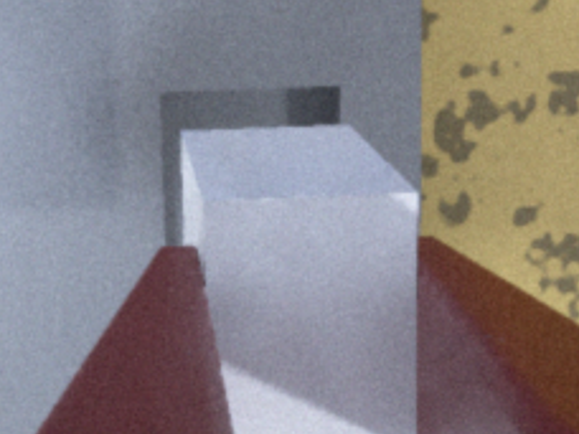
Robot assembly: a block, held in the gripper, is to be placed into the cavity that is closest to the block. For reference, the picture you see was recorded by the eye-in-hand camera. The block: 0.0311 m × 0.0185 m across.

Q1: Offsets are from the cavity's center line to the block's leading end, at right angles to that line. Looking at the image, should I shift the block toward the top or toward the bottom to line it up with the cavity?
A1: Shift it toward the bottom of the image.

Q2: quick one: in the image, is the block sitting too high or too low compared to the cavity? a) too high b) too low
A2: a

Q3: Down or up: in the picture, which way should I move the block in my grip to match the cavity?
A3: down

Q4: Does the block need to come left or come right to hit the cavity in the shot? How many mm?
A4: Right, 0.9 mm

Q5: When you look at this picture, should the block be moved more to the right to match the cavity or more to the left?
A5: right

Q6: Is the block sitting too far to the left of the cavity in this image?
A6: Yes
